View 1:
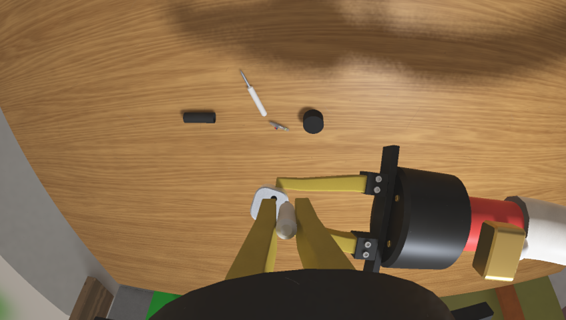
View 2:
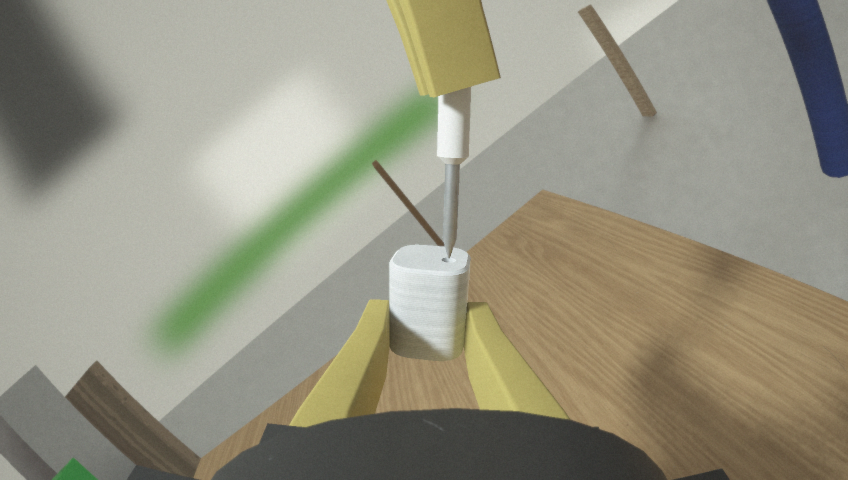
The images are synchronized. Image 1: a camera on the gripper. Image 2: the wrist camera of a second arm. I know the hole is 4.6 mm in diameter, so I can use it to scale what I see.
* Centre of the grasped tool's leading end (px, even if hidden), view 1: (287, 202)
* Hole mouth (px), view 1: (273, 198)
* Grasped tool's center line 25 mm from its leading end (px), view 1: (286, 208)
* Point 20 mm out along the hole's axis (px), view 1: (272, 202)
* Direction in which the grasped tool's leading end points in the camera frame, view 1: [0.02, 0.01, 1.00]
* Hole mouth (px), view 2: (448, 260)
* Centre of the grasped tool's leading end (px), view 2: (448, 258)
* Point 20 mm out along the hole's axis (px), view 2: (451, 197)
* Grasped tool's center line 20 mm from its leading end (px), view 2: (451, 190)
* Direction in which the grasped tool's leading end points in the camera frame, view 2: [-0.02, 0.95, 0.30]
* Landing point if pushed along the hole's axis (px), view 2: (448, 270)
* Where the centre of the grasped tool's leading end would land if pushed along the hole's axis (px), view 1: (286, 201)
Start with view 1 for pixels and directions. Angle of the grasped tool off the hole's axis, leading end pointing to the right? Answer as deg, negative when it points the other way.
1
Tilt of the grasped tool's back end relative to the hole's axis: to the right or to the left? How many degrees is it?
1° left
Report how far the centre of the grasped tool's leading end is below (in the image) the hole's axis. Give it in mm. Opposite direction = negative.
2
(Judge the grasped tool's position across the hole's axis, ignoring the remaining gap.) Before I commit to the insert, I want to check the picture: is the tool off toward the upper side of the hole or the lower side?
It's off toward the lower side in the picture.
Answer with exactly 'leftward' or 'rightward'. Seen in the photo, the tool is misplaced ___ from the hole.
rightward
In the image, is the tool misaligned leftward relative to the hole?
No
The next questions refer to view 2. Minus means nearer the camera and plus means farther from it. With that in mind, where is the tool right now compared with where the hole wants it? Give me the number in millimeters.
-9 mm
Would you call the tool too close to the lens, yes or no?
Yes
